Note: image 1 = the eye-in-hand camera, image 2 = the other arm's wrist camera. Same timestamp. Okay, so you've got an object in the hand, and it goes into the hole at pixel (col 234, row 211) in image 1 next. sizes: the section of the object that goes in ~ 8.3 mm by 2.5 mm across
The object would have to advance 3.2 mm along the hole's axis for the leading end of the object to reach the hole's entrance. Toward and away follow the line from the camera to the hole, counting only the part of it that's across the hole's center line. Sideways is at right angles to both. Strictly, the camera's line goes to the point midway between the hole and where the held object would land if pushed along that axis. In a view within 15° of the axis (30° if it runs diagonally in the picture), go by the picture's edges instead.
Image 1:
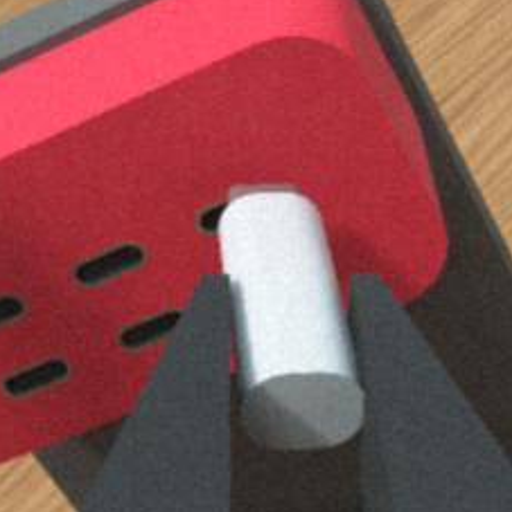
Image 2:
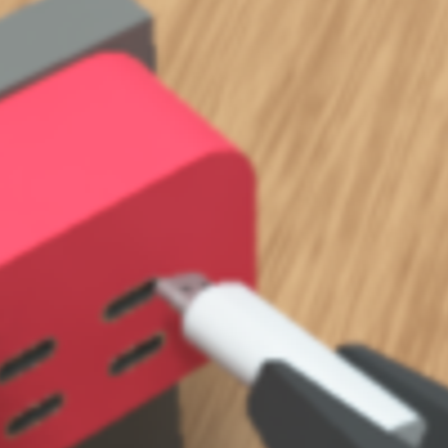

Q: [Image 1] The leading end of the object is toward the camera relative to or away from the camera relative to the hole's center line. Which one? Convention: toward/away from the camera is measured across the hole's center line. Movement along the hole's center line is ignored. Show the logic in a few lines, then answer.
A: Image 1: leading end at (264, 193), hole at (234, 211)
Image 2: leading end at (176, 282), hole at (131, 299)
Let g be the gap along the axis, d the offset away from image 1's camera, and s the offset to the right in image 1
s ≈ 3.5 mm
In image 1 it looks -2.1 mm out along the axis: 0.55 g + 0.84 d - 0.02 s = -2.1
In image 2 it looks 2.6 mm out along the axis: 0.82 g + 0.36 d + 0.45 s = 2.6
Solving: g = 3.2 mm, d = -4.5 mm
=> Toward

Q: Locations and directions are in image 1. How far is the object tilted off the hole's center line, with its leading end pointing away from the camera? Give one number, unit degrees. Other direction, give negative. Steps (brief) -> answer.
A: If it were straight, the object would be seen about 32° from end-on
It's seen about 30° from end-on
Its back end leans 32 - 30 = 2° toward the camera, so its leading end points away from the camera
=> +2

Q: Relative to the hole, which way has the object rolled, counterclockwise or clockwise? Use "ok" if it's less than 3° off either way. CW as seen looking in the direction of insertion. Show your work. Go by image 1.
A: Across its leading end, its midline runs from (228, 194) to (300, 191)
Matched to the hole, that would run from (232, 208) to (296, 177)
So it's rolled about 27° clockwise
=> Clockwise

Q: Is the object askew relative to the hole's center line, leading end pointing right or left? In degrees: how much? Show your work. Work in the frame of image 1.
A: Leading end at (264, 193)
30 mm back along its center line: (292, 349)
If it were straight, that would be at (270, 364)
The difference has a component of 22.1 px right
At about 10.7 px/mm, that's 22.1 / 10.7 = 2.1 mm
Its back end leans asin(2.1 / 30) = 4° that way, so its leading end points left
=> Left, 4°

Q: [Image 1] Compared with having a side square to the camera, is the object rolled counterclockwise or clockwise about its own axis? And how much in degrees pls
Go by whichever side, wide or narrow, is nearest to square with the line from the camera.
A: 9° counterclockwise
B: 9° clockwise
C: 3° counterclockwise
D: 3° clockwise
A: B
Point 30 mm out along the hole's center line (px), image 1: (234, 379)
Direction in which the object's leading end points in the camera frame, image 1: [-0.07, -0.42, 0.90]
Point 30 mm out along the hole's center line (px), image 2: (275, 440)
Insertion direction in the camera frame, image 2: [-0.67, -0.52, 0.53]
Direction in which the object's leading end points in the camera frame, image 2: [-0.73, -0.47, 0.49]
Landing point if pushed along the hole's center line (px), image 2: (161, 268)
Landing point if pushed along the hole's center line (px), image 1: (263, 178)
